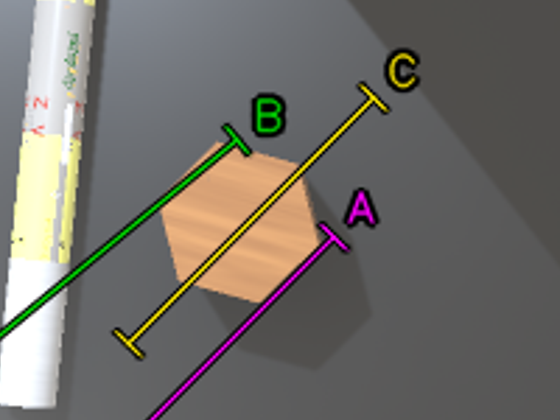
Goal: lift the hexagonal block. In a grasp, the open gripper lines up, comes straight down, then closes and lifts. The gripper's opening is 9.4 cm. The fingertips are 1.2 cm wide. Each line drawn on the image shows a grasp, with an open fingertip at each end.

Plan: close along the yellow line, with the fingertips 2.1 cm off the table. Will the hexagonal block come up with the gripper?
Yes.
